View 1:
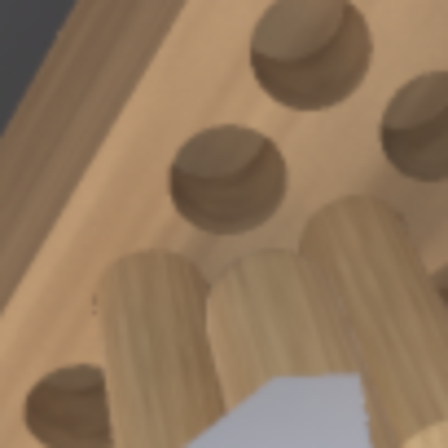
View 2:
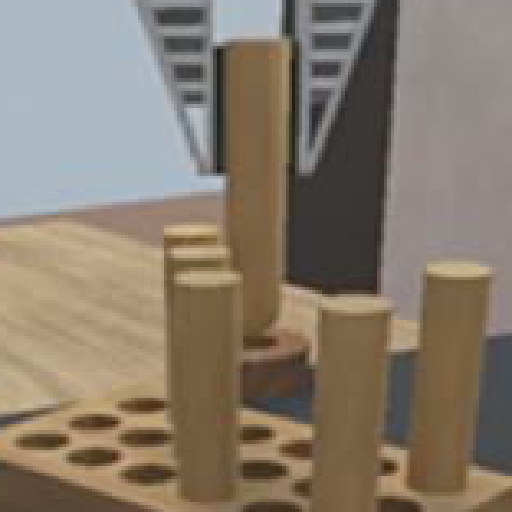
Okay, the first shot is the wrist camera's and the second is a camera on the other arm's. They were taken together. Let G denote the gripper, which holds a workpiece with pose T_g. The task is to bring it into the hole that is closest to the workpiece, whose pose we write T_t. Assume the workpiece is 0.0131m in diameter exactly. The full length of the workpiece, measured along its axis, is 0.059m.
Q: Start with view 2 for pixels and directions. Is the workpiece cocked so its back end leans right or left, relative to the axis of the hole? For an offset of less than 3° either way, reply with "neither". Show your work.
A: Tip at x=252, y=333
50 mm back along its center line: x=256, y=89
If it were straight, that would be at x=256, y=89
The difference has a component of 0.0 px left
At about 4.85 px/mm, that's 0.0 / 4.85 = 0.0 mm
Its back end leans asin(0.0 / 50) = 0° that way
Final answer: neither
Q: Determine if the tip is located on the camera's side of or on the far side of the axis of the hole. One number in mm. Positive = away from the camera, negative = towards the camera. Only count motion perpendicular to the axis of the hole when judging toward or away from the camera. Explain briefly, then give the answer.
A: View 2: tip at x=252, y=333, hole at x=248, y=433
View 1: tip at x=263, y=283, hole at x=228, y=181
Let g be the gap along the axis, d the offset away from view 2's camera, and s the offset to the right in view 2
s ≈ 0.7 mm
In view 2 it looks 22.5 mm out along the axis: 0.95 g + 0.32 d = 22.5
In view 1 it looks 0.2 mm across the axis (right is positive): -0.99 d + 0.14 s = 0.2
Solving: g = 23.7 mm, d = -0.1 mm
Final answer: -0.1
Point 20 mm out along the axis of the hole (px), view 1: x=257, y=270
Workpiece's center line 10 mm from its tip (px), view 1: x=281, y=337
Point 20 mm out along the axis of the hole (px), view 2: x=249, y=350
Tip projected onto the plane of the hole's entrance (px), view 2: x=250, y=434
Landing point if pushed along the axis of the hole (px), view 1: x=228, y=175
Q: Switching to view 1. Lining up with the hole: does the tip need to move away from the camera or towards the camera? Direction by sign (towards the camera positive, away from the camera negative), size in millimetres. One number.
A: -0.7
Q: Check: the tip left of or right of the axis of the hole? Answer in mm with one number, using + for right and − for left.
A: 0.2
